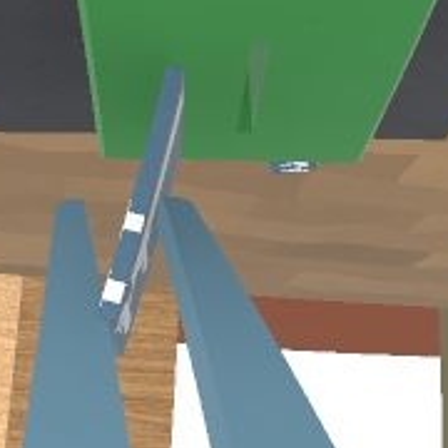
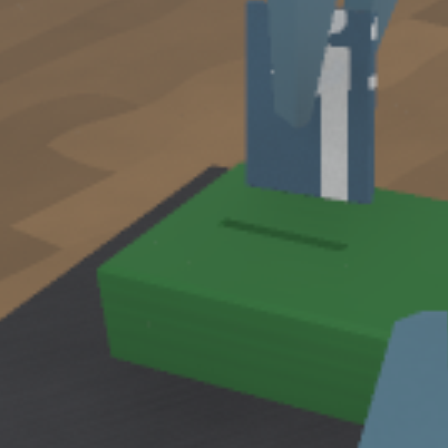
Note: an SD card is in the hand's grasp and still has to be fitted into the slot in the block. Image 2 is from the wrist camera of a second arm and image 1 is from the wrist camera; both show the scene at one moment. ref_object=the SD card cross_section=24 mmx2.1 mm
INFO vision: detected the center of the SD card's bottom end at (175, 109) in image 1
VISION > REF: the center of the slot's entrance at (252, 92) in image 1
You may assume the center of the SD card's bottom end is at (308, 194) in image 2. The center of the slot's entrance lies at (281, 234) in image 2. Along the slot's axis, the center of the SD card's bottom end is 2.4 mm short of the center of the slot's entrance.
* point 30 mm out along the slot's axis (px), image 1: (257, 311)
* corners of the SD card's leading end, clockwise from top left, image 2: (246, 186), (252, 183), (373, 202), (367, 205)
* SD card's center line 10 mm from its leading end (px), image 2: (309, 136)
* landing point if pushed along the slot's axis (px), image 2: (309, 206)
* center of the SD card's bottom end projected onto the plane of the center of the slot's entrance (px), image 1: (175, 94)
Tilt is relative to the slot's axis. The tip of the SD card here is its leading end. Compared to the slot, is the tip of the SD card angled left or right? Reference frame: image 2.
Left.
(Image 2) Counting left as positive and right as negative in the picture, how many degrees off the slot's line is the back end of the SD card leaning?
-6°
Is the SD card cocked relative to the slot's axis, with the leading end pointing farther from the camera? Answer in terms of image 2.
no
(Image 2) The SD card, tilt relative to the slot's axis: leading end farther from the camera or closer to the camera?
closer
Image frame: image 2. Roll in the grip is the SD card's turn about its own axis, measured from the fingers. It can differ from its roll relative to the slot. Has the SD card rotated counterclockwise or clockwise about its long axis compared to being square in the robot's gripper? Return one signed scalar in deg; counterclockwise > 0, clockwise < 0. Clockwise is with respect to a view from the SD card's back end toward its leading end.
15
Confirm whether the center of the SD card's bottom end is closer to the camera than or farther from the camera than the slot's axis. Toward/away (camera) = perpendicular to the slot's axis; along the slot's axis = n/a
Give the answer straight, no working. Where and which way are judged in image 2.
farther
